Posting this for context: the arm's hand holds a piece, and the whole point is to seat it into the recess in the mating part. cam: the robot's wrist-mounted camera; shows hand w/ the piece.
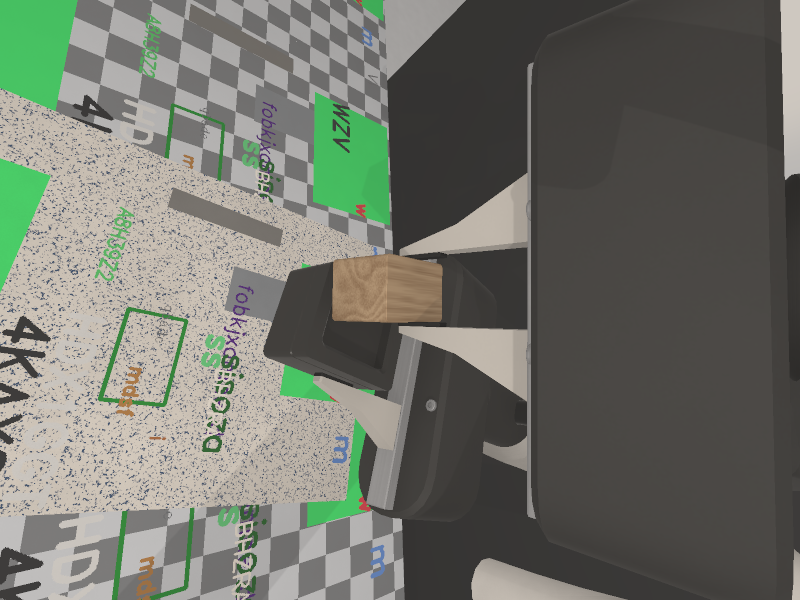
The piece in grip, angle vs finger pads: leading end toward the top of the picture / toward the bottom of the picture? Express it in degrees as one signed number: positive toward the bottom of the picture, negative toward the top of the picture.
0
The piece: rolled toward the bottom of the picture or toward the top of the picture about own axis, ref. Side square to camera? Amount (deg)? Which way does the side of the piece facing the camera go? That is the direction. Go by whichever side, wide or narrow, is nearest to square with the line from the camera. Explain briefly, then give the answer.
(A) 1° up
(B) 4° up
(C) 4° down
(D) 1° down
Across its leading end, its midline runs from (364, 320) to (365, 264)
Square to the camera, that would run from (365, 320) to (363, 264)
So it's rolled about 4° toward the top of the picture
Answer: B
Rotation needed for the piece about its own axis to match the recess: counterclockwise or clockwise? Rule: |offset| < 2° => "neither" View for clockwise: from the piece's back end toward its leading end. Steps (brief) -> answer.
Across its leading end, its midline runs from (364, 320) to (365, 264)
Matched to the recess, that would run from (356, 318) to (372, 267)
So it's rolled about 23° counterclockwise
Answer: clockwise
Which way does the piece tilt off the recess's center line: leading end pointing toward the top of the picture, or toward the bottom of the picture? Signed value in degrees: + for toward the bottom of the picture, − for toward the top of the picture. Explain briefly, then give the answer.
Leading end at (364, 292)
20 mm back along its center line: (407, 290)
If it were straight, that would be at (407, 286)
The difference has a component of 4.5 px toward the bottom of the picture
At about 2.91 px/mm, that's 4.5 / 2.91 = 1.5 mm
Its back end leans asin(1.5 / 20) = 4° that way, so its leading end points toward the top of the picture
Answer: -4
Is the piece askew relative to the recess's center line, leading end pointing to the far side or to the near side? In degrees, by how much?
1° to the far side
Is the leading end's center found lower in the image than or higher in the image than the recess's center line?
higher
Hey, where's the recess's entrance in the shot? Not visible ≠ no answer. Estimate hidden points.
(363, 329)
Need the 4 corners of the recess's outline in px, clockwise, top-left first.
(340, 283), (395, 319), (384, 371), (324, 342)
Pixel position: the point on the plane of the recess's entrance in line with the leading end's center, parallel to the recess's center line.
(362, 292)
